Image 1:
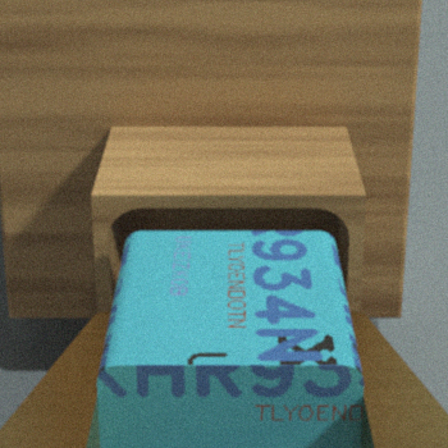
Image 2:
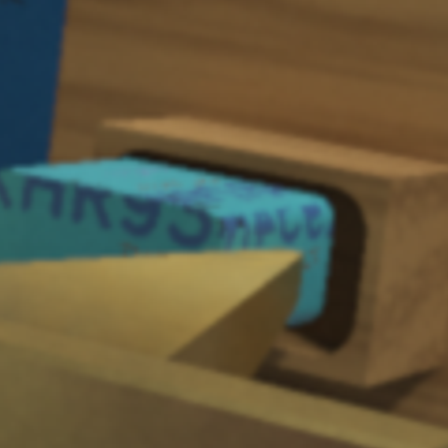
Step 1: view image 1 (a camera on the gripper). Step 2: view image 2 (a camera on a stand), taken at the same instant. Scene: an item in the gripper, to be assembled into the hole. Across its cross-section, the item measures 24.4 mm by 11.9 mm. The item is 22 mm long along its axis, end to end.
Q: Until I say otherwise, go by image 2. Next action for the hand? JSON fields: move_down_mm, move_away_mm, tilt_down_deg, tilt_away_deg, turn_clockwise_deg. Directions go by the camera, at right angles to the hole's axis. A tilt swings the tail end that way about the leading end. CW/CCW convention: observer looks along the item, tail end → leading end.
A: {"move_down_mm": 1.3, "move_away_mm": 0.7, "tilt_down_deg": 0, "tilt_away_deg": 0, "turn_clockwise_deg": 0}
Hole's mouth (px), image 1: (228,268)
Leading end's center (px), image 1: (230,275)
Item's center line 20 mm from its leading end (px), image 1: (230,403)
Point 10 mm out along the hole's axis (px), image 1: (228,322)
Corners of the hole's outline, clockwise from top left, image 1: (106,208), (350,208), (345,325), (111,325)
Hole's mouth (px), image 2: (226,250)
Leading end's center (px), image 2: (212,238)
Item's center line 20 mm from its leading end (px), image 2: (107,253)
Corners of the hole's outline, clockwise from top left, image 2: (109,142), (372,193), (350,365), (89,303)
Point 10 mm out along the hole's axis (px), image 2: (176,257)
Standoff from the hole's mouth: 3.5 mm
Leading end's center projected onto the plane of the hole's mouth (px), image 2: (229,235)
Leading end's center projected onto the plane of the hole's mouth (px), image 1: (230,258)

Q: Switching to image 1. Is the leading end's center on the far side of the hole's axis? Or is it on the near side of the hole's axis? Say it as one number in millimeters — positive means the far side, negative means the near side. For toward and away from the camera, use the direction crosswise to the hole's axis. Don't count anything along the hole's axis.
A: -1.5

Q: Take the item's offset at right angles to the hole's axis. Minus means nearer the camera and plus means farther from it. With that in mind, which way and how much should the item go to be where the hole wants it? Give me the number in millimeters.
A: +1.5 mm
